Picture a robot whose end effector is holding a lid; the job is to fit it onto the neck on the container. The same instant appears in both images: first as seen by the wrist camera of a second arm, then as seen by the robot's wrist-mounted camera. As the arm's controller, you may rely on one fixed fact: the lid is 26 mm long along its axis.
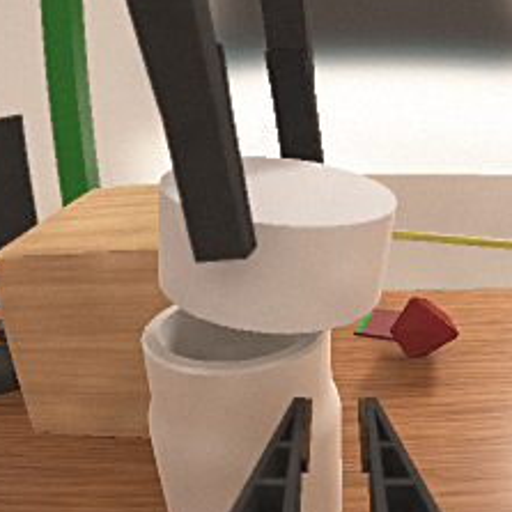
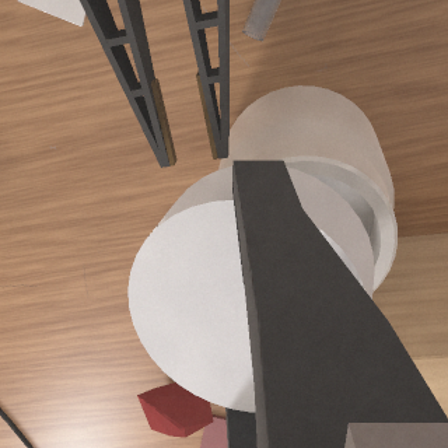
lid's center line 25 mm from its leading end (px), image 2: [244, 312]
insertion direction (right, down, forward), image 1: [0.02, 0.89, 0.46]
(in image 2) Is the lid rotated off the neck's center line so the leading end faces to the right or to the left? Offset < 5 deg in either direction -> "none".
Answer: right
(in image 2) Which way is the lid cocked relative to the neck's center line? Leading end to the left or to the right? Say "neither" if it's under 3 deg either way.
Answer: right
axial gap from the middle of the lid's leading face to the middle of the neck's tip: 14 mm
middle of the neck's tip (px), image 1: [234, 323]
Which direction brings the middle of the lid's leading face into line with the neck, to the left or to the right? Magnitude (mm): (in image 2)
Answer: right, 11 mm
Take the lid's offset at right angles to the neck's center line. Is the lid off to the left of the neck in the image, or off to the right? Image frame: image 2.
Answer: It's off to the left.
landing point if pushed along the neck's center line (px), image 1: [273, 326]
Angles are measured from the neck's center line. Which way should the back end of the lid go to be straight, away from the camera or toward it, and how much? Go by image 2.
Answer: Away from the camera, 2 degrees.
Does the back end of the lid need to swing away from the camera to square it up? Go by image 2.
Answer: Yes
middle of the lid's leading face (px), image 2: [262, 266]
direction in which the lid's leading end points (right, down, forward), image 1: [-0.13, 0.86, 0.50]
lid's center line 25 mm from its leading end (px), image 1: [278, 188]
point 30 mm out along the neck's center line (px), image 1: [225, 221]
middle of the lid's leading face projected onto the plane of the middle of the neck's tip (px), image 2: [264, 242]
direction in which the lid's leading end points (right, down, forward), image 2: [0.27, -0.45, 0.85]
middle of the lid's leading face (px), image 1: [270, 278]
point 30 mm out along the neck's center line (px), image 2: [305, 298]
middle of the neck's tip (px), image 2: [303, 244]
